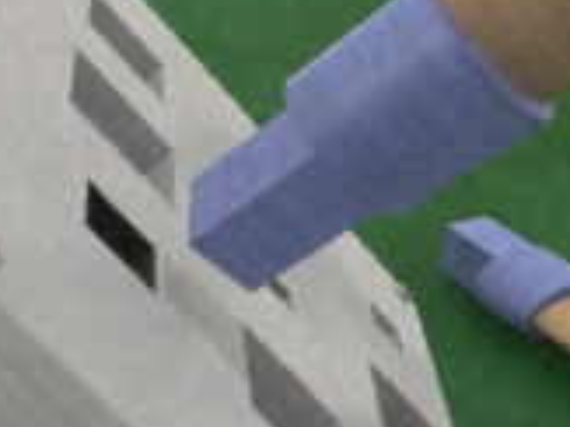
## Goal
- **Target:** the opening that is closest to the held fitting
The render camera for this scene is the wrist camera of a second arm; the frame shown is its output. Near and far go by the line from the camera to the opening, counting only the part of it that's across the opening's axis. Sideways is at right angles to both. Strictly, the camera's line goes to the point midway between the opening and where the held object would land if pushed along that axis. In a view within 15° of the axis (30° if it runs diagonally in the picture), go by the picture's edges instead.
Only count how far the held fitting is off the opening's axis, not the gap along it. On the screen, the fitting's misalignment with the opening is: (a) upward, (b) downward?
(b) downward
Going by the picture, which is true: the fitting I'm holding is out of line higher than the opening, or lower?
lower
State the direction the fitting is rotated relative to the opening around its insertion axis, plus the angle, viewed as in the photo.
counterclockwise, 11°
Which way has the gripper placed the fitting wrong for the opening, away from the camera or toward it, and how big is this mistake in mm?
Away from the camera, 3.4 mm.
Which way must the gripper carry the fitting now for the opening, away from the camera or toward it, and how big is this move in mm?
Toward the camera, 3.4 mm.
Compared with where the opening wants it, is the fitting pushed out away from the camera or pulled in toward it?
Pushed out
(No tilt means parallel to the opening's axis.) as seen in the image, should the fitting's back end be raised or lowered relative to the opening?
it should be raised.
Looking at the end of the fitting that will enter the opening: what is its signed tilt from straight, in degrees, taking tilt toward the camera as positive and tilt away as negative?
-13°
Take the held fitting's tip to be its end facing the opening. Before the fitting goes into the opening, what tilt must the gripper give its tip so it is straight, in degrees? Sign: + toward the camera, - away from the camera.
+13°
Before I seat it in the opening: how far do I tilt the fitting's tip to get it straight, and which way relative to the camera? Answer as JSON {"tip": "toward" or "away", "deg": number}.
{"tip": "toward", "deg": 13}
